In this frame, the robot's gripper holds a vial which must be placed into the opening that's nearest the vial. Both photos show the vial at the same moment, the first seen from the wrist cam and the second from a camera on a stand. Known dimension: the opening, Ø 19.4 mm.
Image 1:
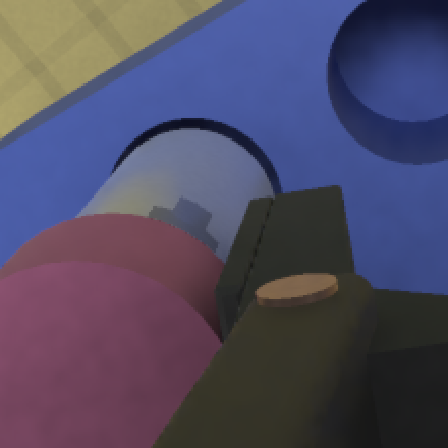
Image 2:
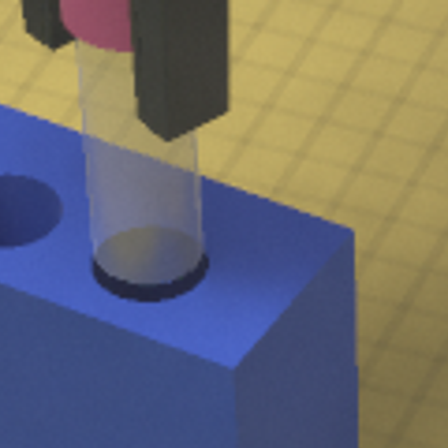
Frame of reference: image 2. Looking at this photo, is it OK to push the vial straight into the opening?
Yes. It's lined up and straight, so slide it straight in.
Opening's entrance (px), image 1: [194, 205]
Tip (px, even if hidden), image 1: [193, 210]
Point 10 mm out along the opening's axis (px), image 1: [183, 227]
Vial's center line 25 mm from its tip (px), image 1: [160, 271]
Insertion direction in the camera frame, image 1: [0.01, -0.23, 0.97]
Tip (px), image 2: [148, 253]
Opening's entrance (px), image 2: [149, 263]
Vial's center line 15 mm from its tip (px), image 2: [143, 179]
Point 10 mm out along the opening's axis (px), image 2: [146, 215]
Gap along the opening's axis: 0.0021 m
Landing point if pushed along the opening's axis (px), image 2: [149, 263]
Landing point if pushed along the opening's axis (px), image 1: [195, 205]
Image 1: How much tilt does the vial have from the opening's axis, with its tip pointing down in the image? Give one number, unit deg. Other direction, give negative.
0
